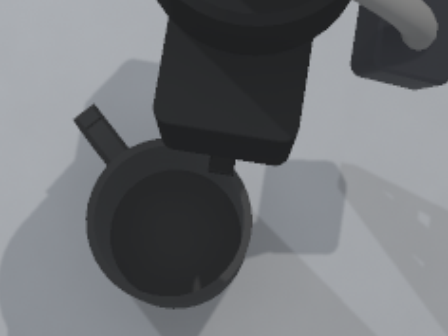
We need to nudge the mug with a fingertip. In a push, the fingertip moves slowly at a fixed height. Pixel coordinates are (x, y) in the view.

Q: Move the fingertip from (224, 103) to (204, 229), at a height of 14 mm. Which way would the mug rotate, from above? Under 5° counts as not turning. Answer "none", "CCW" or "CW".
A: CW
